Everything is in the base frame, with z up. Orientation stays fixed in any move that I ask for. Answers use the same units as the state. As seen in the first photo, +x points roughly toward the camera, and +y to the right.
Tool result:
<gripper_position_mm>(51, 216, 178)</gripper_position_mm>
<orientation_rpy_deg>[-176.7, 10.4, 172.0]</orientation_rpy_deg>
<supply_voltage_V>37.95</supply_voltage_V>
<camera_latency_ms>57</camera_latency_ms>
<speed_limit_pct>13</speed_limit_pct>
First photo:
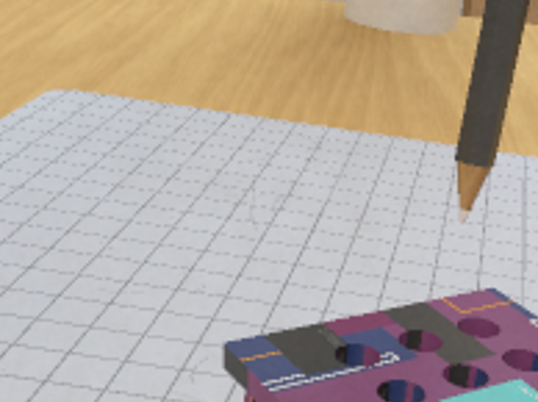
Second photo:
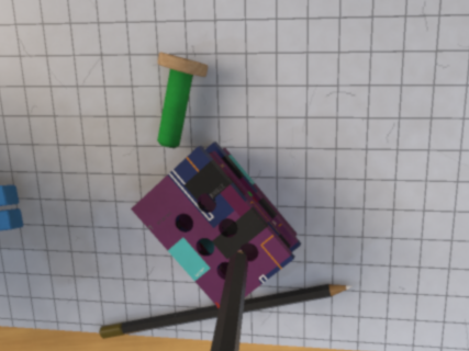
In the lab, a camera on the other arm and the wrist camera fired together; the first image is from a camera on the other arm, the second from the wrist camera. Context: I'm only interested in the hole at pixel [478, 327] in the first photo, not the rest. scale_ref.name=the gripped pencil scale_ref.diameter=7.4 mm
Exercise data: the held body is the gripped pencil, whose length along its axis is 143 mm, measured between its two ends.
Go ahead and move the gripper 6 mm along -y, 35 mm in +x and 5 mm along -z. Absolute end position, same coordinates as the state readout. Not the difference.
(86, 210, 173)
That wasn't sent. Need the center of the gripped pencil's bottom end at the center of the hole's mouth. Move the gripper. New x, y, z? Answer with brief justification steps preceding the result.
Now at (51, 216, 178)
Move by (2, 6, -20)
x: 51 + 2 = 53
y: 216 + 6 = 222
z: 178 - 20 = 158
Answer: (53, 222, 158)
